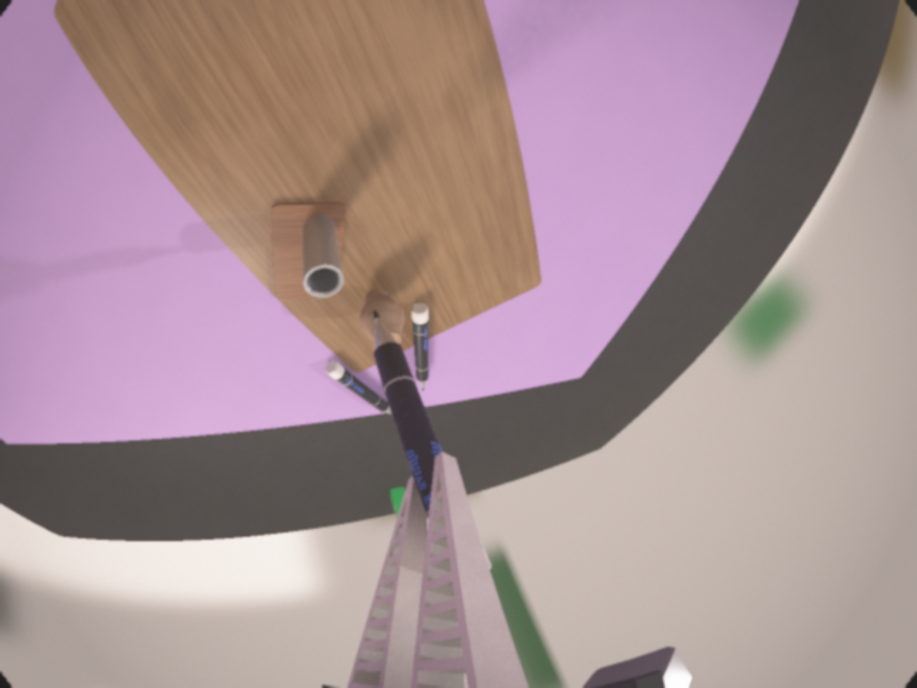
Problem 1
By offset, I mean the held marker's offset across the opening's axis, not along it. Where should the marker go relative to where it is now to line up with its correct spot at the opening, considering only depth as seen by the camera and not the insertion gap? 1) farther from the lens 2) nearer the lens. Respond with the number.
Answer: 2
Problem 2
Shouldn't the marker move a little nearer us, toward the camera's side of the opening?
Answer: Yes
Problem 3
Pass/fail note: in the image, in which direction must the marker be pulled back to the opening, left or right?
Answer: Left
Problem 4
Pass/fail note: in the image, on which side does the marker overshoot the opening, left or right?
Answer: Right
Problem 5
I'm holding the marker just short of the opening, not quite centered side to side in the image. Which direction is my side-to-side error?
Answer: Rightward.
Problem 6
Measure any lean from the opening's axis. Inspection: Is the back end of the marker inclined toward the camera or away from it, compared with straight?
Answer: The back end is inclined 2° toward the camera.
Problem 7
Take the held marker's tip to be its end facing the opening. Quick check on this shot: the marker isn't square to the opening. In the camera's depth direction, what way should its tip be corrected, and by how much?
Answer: Toward the camera, 2°
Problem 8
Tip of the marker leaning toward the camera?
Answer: No
